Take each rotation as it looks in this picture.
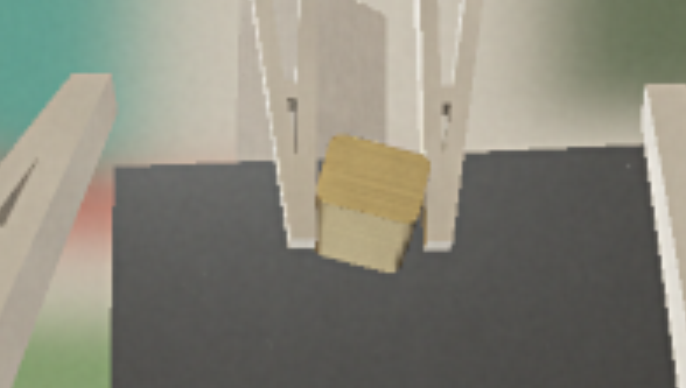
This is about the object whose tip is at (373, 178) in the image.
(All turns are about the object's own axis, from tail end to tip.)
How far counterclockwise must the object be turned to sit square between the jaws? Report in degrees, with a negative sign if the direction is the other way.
15
